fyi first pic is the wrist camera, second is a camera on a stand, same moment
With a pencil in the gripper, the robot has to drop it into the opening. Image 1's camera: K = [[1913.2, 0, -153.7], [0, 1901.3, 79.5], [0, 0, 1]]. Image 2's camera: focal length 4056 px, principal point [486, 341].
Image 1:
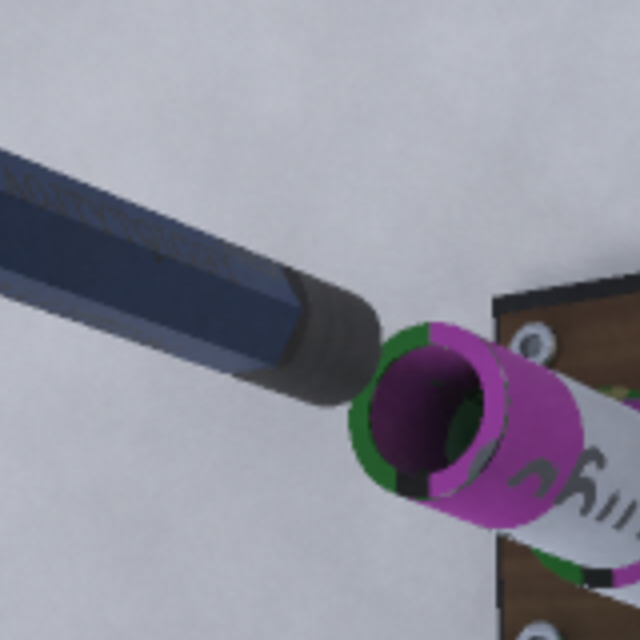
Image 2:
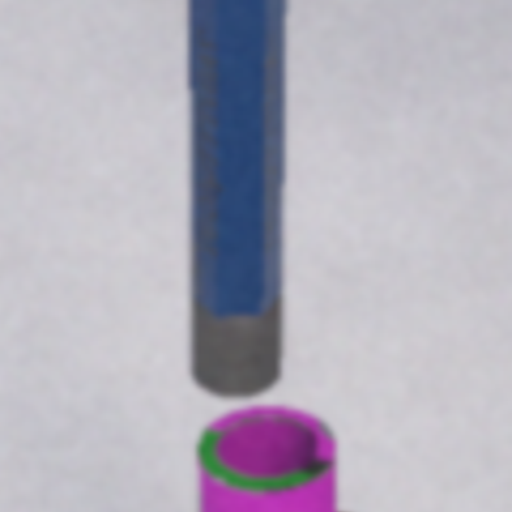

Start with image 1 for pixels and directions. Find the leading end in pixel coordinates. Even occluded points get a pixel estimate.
[338, 350]

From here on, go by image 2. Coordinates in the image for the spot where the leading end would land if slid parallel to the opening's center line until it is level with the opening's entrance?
[238, 449]

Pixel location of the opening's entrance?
[266, 446]

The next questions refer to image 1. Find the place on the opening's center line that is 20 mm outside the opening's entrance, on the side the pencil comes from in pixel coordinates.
[292, 352]

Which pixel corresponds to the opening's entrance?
[424, 409]

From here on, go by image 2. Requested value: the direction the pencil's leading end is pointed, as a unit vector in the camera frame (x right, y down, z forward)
[-0.04, 0.80, 0.60]

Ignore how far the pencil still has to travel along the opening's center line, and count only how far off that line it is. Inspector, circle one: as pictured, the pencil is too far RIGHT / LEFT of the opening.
Left

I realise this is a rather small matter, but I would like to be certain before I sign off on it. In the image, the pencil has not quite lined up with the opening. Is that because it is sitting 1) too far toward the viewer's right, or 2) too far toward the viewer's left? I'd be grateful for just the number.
2

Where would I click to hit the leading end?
[236, 376]

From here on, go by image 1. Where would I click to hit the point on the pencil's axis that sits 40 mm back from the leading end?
[30, 234]

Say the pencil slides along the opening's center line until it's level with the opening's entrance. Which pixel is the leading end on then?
[407, 381]

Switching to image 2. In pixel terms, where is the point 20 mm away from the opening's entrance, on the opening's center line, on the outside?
[264, 311]

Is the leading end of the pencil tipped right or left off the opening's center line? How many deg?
Left, 1.4°

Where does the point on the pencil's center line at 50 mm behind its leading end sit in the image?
[237, 20]

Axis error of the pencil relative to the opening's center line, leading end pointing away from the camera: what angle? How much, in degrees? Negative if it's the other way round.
1.4

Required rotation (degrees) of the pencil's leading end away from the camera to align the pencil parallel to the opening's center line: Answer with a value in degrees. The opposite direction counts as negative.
-1.4

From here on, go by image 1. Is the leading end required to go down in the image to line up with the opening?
Yes

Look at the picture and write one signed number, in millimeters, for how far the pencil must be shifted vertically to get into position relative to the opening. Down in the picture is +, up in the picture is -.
+1.8 mm
